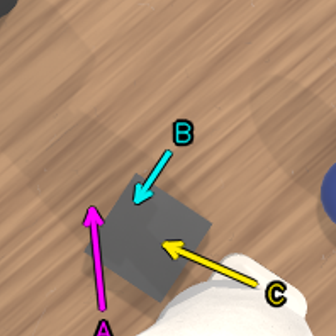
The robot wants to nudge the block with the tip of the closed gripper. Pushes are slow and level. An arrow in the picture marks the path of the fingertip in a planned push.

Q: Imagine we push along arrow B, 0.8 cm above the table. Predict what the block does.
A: It slides, and turns counterclockwise by about 20° (seen from above).
